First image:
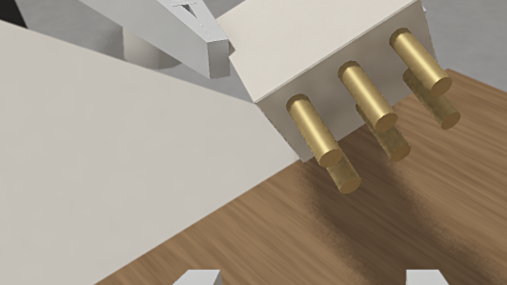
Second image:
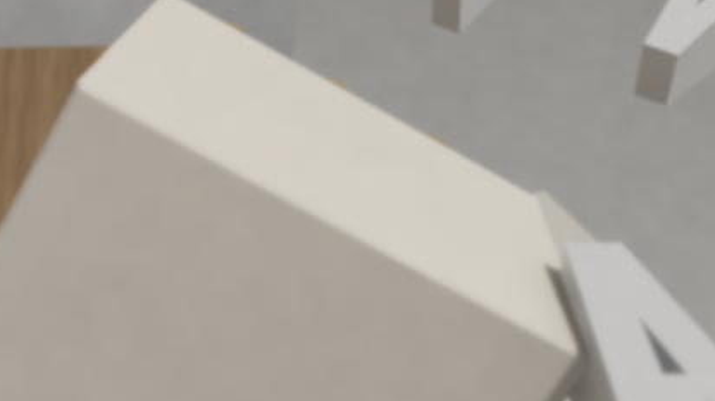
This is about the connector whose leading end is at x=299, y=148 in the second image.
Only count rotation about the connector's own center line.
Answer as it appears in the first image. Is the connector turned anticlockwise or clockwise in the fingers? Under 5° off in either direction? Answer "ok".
Anticlockwise
